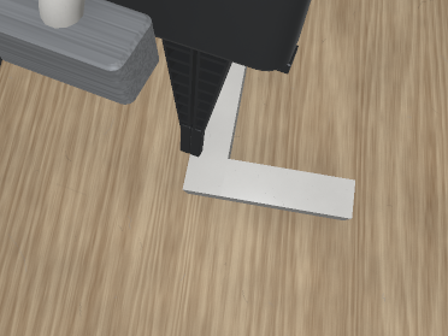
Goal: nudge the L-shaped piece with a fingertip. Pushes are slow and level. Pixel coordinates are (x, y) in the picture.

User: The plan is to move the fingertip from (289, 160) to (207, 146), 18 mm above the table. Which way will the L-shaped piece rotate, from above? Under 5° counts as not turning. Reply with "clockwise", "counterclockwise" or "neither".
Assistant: neither
